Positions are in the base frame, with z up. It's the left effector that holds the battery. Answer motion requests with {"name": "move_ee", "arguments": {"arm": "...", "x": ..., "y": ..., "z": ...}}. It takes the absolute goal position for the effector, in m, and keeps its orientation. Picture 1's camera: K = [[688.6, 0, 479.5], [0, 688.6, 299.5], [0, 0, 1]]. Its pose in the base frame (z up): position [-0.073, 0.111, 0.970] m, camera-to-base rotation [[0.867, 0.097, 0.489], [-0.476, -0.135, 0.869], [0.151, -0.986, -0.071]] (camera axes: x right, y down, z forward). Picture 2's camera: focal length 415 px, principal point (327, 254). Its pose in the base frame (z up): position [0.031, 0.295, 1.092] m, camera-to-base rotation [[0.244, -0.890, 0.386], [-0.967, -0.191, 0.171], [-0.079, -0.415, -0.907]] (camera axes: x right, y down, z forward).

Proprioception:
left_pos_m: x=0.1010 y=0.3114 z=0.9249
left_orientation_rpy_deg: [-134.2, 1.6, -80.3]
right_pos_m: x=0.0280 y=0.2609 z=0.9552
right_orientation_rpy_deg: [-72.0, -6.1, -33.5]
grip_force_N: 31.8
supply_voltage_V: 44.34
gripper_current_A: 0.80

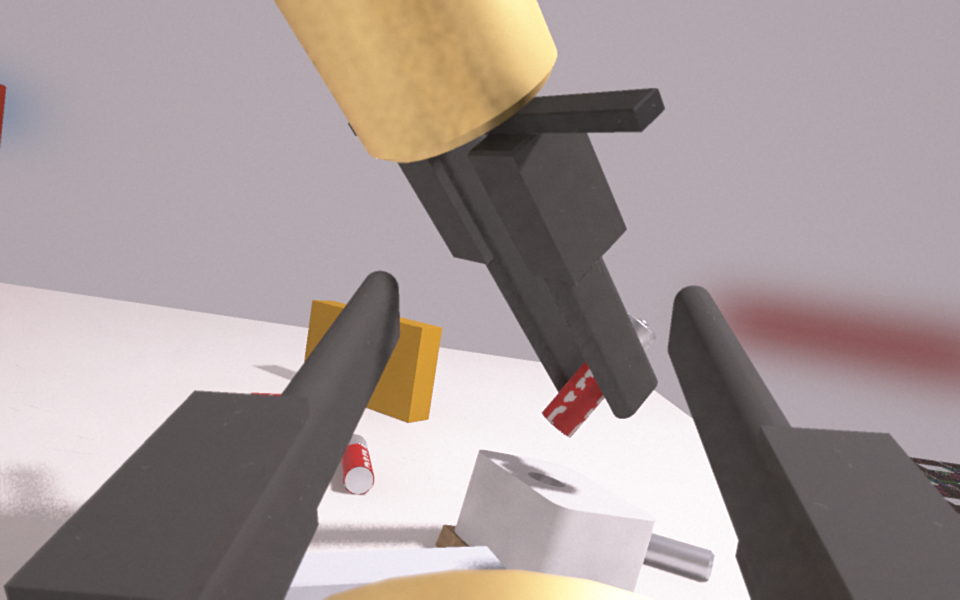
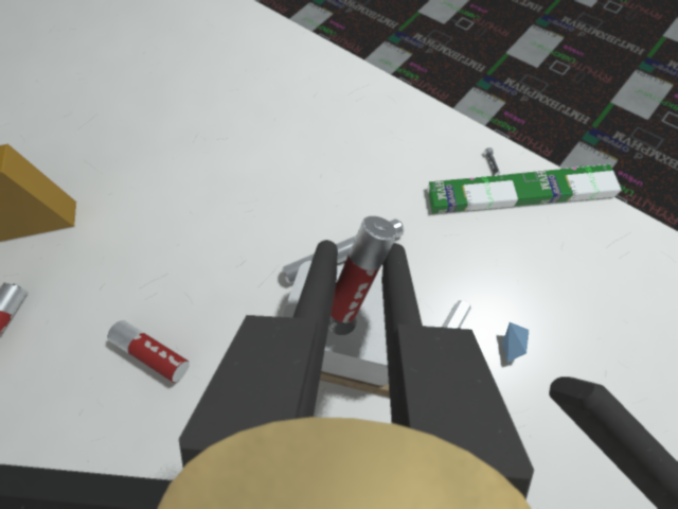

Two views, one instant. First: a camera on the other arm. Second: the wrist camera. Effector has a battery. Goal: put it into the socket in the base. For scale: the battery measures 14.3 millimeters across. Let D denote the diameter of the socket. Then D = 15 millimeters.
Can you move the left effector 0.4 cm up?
{"name": "move_ee", "arguments": {"arm": "left", "x": 0.1010, "y": 0.3114, "z": 0.9289}}
